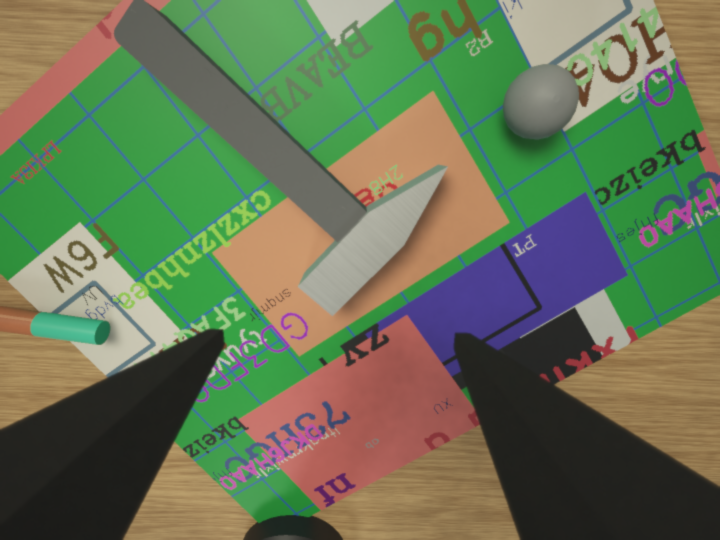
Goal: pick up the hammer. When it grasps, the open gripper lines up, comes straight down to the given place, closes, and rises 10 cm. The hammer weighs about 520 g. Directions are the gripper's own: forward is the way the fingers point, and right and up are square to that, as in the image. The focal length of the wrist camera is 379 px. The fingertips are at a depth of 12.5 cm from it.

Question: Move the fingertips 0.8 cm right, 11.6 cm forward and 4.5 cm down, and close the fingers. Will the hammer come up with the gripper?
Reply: No

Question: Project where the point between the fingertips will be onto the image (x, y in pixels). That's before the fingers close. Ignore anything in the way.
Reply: [361, 315]

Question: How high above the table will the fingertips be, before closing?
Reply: 0.6 cm
